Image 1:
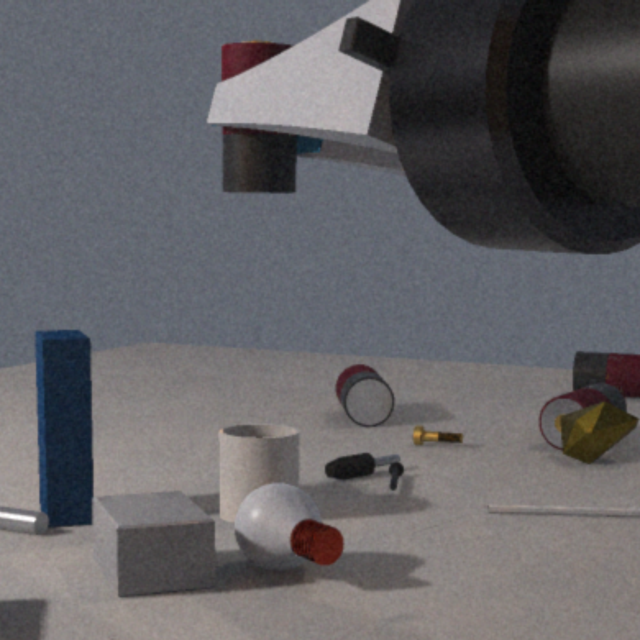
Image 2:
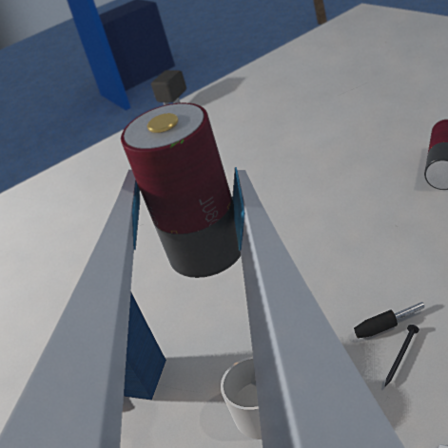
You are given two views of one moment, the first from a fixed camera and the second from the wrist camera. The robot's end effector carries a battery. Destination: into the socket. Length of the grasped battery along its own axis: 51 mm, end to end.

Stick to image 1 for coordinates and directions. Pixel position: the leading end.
(259, 192)
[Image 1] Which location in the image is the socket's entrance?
(259, 431)
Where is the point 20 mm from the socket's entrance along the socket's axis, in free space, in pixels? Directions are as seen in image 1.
(259, 376)
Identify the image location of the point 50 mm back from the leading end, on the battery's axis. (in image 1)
(259, 45)
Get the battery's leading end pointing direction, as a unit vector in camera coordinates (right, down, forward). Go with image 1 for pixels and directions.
[-0.01, 0.99, 0.17]
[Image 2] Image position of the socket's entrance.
(252, 382)
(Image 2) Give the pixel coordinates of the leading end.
(206, 250)
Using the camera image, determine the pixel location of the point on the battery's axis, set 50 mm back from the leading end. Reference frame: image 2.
(163, 124)
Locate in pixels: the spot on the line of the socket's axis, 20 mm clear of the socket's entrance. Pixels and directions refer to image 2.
(244, 358)
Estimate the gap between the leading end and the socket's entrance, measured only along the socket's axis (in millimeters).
85.0 mm
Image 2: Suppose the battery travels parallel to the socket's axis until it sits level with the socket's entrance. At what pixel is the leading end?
(252, 382)
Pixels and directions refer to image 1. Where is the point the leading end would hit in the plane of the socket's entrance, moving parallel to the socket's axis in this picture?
(259, 431)
